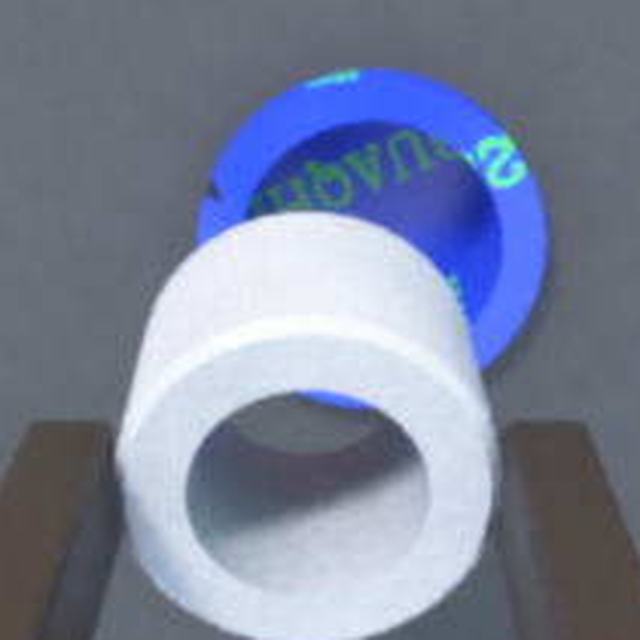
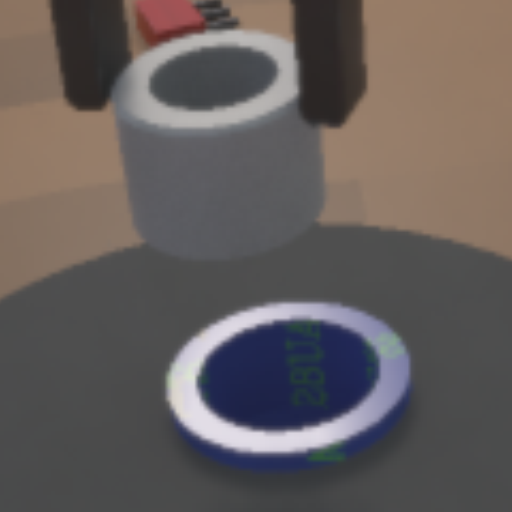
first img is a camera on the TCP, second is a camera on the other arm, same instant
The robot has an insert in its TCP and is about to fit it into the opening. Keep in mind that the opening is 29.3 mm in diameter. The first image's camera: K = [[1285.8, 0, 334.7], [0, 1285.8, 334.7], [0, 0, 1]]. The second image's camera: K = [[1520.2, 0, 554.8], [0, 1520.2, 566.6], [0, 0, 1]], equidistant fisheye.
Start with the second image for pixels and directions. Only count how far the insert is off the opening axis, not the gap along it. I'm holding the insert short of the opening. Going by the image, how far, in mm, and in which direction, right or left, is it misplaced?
5.9 mm, left
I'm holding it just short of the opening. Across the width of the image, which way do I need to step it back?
To the right.
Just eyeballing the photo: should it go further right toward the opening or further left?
It should go further right.
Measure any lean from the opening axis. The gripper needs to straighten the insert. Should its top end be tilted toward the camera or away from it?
away
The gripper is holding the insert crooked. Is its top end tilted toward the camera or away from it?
toward
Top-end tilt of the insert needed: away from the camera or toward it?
The top end needs tilting 3° away from the camera.
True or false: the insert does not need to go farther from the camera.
True
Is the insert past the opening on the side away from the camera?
Yes
